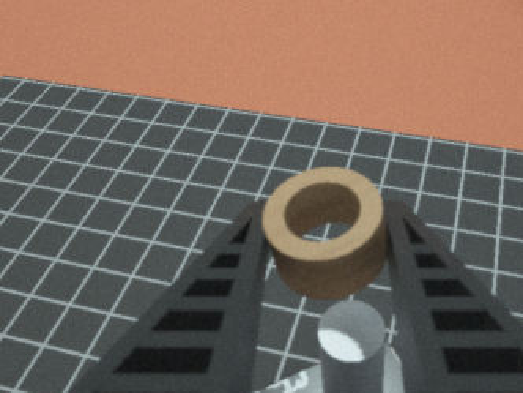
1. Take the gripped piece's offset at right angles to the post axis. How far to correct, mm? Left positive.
-3.1 mm

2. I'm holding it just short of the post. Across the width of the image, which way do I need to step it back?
To the right.

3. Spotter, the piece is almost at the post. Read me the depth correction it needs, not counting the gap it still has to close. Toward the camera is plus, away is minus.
+6.0 mm

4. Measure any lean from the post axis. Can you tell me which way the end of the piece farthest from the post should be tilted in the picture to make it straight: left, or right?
Right

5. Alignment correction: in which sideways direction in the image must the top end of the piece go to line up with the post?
Right

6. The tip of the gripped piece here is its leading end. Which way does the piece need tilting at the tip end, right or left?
Left
